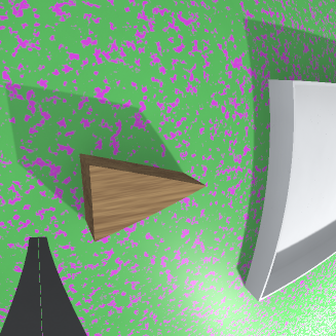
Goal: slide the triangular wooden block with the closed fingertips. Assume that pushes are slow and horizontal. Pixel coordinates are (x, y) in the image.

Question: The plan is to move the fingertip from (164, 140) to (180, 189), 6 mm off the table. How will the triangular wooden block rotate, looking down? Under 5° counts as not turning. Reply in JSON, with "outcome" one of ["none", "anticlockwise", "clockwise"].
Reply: {"outcome": "clockwise"}
